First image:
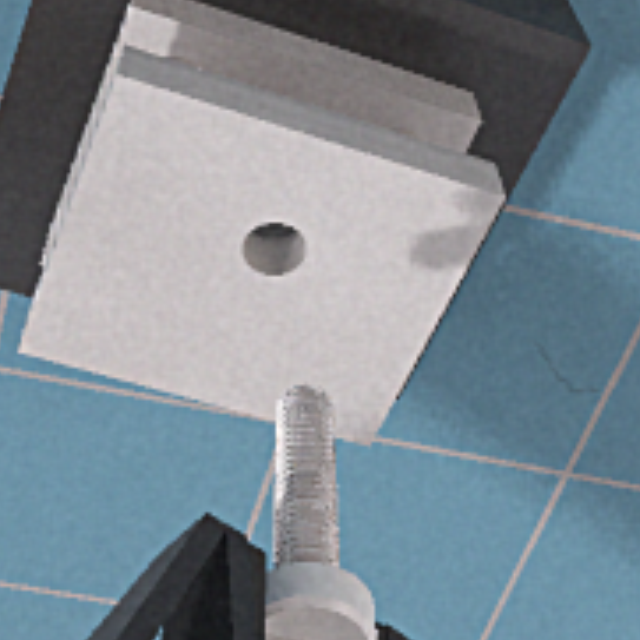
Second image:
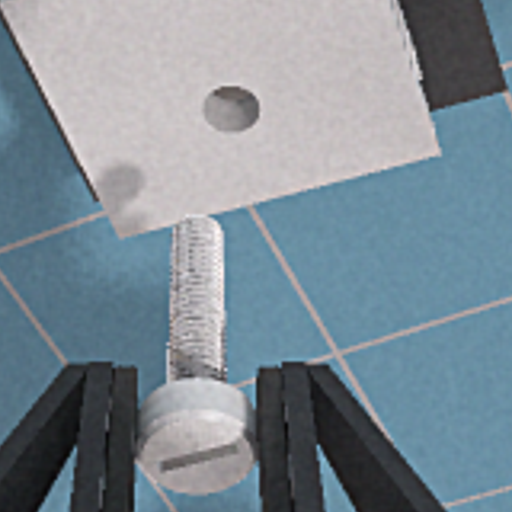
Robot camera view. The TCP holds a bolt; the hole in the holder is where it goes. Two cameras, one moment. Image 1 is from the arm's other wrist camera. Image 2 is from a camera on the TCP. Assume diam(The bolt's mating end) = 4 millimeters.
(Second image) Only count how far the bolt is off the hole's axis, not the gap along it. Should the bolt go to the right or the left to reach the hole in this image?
The right
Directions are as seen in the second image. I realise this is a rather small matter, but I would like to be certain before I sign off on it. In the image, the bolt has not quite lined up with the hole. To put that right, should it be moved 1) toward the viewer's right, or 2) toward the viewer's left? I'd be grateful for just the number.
1
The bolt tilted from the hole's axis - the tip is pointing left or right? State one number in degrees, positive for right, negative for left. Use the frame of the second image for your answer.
-2
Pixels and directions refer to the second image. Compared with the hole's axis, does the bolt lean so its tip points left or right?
Left
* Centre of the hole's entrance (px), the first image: (274, 249)
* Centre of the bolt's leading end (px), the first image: (304, 405)
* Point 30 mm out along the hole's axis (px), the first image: (279, 558)
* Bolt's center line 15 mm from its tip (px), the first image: (307, 583)
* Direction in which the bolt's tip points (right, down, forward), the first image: [0.00, -0.44, 0.90]
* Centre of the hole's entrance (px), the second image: (231, 109)
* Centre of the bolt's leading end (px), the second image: (197, 233)
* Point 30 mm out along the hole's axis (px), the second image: (227, 386)
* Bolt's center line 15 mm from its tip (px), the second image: (197, 396)
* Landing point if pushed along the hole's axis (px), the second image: (203, 109)
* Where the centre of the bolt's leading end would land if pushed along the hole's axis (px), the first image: (298, 265)
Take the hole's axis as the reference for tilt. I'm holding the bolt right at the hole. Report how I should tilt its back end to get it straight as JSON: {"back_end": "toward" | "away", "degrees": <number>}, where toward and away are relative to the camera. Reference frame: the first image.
{"back_end": "away", "degrees": 2}
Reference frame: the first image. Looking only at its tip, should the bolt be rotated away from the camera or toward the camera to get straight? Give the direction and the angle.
Toward the camera, 2°
